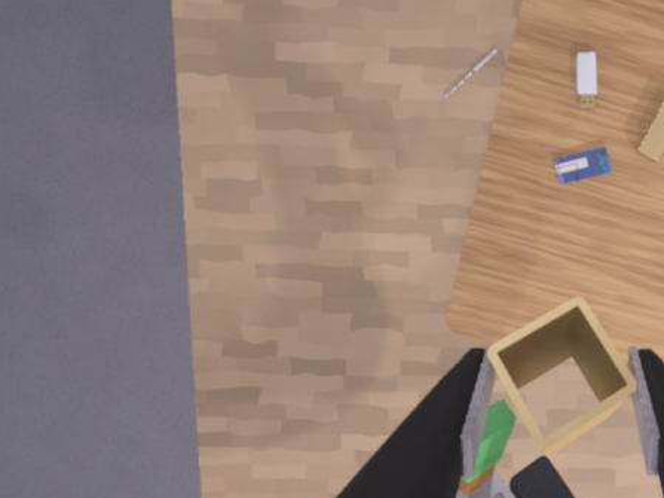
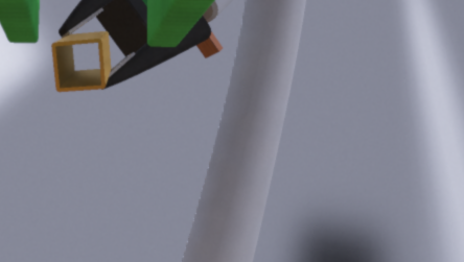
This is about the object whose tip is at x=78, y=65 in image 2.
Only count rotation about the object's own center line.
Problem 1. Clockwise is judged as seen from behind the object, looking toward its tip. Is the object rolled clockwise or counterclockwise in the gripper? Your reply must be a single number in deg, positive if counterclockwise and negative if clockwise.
32
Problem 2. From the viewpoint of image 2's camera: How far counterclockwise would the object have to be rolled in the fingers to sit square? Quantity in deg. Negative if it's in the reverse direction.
32
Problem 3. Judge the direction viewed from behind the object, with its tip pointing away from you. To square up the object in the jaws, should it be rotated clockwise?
yes
